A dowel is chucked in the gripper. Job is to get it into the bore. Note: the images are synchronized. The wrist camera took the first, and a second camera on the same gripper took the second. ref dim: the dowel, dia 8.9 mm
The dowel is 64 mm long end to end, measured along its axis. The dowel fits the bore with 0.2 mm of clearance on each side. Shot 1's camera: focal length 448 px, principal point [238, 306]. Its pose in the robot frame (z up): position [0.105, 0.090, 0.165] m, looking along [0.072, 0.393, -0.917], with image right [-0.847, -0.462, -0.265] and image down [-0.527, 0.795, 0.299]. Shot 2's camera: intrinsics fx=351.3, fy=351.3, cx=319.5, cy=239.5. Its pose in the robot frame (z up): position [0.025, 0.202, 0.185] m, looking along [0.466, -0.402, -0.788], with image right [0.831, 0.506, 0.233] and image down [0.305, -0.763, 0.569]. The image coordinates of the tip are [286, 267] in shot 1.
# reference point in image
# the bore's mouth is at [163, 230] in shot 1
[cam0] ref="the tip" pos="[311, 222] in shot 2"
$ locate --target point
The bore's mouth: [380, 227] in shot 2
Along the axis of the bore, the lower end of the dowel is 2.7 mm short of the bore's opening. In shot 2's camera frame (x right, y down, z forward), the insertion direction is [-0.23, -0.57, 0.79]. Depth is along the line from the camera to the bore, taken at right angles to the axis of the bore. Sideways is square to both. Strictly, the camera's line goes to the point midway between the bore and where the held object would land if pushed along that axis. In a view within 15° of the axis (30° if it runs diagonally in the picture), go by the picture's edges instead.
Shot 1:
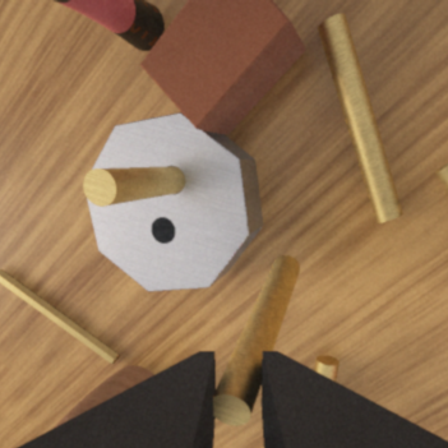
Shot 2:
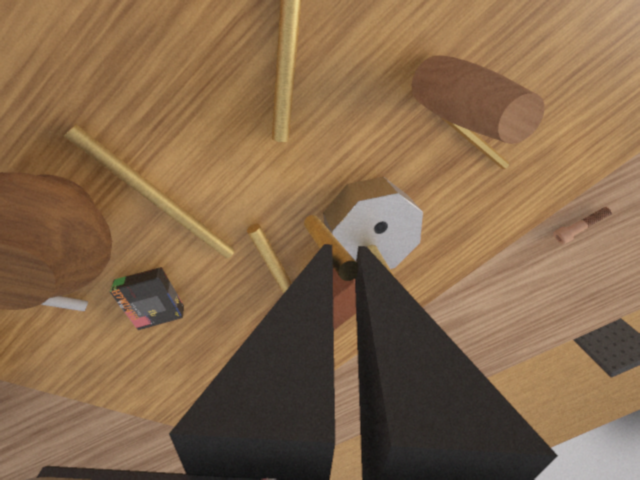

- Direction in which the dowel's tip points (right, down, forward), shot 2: [-0.25, -0.34, 0.91]
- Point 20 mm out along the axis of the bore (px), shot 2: [394, 247]
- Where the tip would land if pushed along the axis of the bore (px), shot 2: [310, 220]
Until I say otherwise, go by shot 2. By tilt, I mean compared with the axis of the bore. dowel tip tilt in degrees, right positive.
-8
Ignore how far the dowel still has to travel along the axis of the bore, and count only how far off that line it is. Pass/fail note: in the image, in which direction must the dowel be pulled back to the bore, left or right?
Right
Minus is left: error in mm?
-33 mm
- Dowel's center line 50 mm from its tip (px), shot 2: [338, 257]
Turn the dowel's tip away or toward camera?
toward
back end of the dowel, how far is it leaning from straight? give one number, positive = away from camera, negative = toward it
-13°
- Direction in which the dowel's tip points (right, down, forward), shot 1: [0.27, -0.53, 0.80]
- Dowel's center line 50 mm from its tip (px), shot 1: [246, 368]
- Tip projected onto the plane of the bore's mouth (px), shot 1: [287, 265]
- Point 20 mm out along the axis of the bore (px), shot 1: [135, 240]
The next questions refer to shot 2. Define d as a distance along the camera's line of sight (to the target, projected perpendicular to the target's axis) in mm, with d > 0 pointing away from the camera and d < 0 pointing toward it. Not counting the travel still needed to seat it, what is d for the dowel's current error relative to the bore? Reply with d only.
-30
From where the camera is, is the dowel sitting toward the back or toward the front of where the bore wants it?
front
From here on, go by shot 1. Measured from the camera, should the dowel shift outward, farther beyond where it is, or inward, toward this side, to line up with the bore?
Outward
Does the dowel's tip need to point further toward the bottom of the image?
Yes
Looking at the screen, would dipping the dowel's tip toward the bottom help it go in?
Yes
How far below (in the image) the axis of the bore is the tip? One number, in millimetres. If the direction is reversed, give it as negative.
31
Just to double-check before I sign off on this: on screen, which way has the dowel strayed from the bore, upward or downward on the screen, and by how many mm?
Downward, 31 mm
